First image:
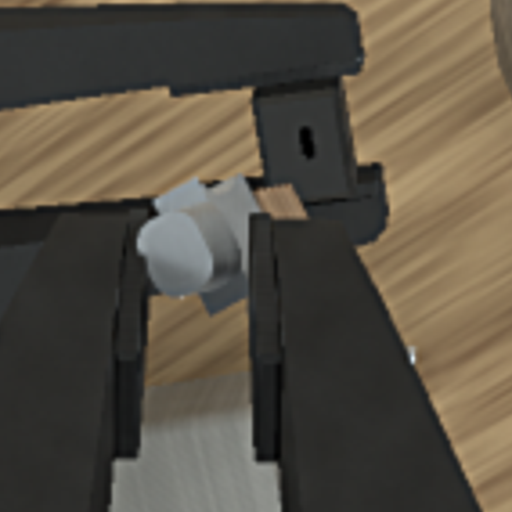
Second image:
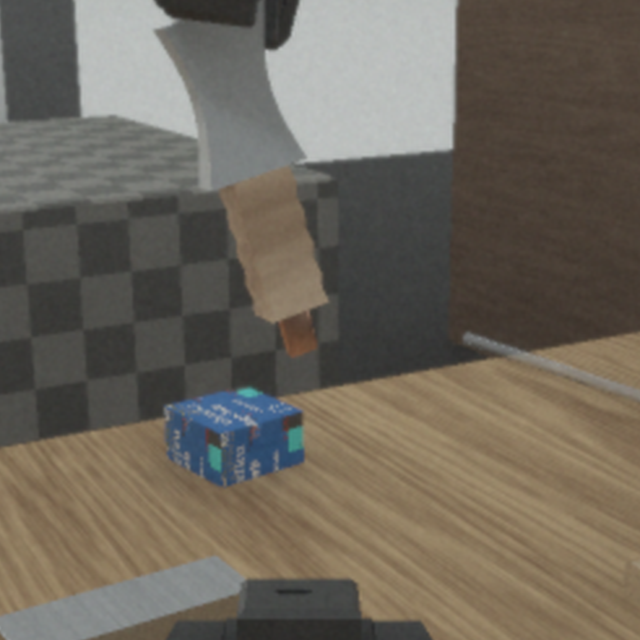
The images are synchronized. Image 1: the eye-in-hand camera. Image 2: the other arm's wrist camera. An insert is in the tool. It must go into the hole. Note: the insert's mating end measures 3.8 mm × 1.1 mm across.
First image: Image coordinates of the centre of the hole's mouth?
(307, 143)
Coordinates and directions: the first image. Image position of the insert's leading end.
(291, 223)
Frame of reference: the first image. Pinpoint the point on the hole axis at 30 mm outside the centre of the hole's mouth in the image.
(296, 214)
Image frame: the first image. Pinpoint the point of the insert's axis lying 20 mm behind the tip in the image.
(250, 234)
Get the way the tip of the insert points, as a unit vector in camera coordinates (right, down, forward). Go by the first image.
[0.29, 0.15, 0.95]
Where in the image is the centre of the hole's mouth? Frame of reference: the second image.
(293, 591)
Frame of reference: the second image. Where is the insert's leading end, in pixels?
(303, 352)
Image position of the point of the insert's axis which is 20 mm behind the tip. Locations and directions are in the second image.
(256, 183)
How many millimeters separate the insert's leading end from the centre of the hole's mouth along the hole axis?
28.9 mm
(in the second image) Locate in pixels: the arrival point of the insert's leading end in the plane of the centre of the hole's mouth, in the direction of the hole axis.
(303, 593)
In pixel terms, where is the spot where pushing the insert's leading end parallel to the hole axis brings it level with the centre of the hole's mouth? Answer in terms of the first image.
(302, 153)
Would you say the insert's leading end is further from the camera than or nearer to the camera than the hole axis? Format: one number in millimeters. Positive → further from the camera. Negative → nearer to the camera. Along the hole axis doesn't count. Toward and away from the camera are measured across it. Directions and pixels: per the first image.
1.4
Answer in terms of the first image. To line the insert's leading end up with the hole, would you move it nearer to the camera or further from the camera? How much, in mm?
1.4 mm nearer
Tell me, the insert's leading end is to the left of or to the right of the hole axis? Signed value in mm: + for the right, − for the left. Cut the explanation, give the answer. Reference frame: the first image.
-0.4
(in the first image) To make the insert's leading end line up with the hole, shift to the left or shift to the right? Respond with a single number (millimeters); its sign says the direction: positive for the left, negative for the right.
-0.4
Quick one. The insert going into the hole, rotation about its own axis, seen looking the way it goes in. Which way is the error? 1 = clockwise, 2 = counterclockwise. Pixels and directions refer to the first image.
2
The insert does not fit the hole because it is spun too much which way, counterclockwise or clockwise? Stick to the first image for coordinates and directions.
counterclockwise
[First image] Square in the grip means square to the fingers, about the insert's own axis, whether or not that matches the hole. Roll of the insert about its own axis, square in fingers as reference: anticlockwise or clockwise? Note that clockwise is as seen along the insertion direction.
anticlockwise
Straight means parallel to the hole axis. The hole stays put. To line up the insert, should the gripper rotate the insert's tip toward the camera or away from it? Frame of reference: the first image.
Rotate the tip 12.6° toward the camera.
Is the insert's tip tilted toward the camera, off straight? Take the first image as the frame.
No.
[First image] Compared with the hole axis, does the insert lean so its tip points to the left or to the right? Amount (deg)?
11.2° right
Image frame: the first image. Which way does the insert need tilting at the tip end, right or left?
Left
